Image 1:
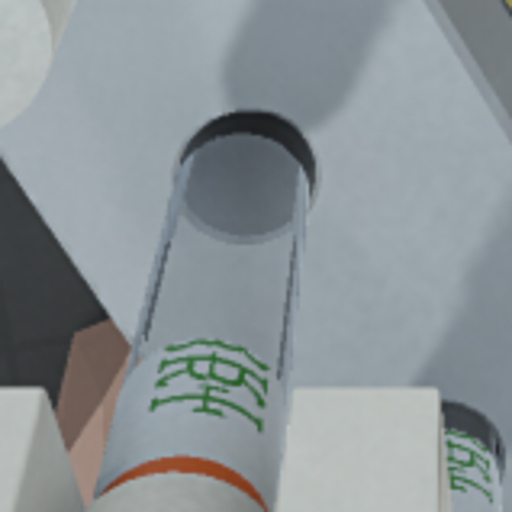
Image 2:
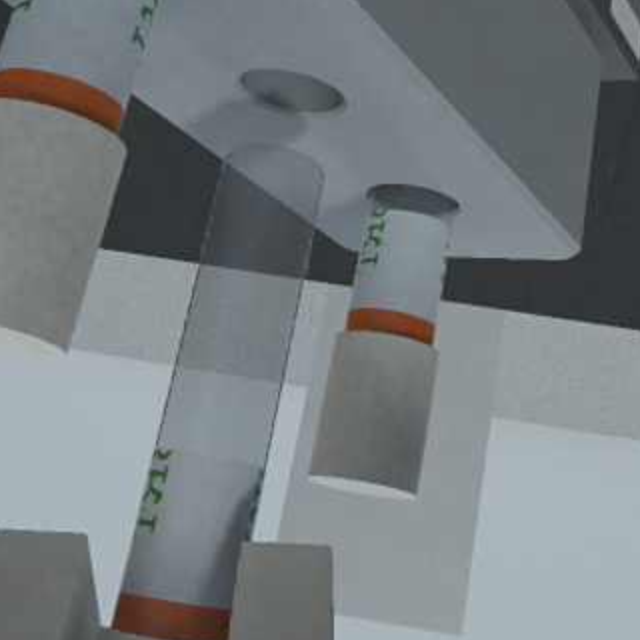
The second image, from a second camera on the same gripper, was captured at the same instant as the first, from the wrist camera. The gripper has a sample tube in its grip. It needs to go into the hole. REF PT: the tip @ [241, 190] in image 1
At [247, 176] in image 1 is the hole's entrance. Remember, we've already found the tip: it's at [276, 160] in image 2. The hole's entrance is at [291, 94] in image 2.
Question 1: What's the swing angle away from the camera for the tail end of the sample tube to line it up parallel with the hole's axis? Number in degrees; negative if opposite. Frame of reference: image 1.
0.6
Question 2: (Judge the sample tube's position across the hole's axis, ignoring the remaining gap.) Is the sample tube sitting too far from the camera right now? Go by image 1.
No
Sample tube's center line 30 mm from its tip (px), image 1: [196, 438]
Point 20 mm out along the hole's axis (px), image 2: [243, 295]
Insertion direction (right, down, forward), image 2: [0.16, -0.88, 0.44]
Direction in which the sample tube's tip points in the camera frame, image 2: [0.15, -0.89, 0.43]
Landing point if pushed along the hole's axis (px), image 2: [290, 102]
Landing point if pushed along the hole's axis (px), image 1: [248, 150]
